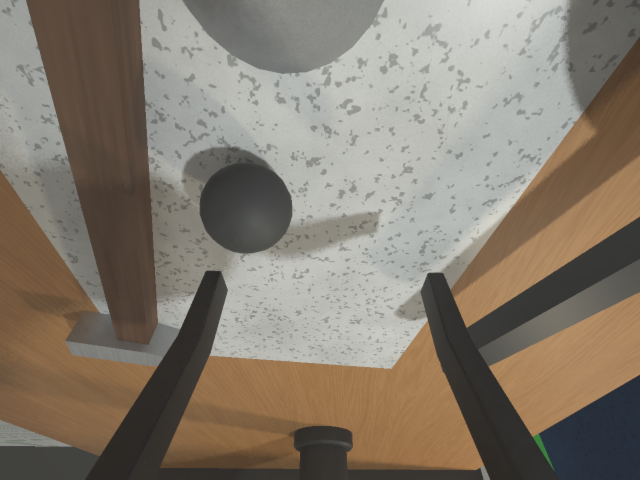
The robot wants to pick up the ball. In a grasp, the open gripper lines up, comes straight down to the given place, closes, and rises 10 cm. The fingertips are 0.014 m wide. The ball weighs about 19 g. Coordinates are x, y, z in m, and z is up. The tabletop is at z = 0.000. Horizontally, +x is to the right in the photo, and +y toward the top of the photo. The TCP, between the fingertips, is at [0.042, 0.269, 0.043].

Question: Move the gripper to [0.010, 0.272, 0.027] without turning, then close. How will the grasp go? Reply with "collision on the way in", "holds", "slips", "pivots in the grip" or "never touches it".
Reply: slips
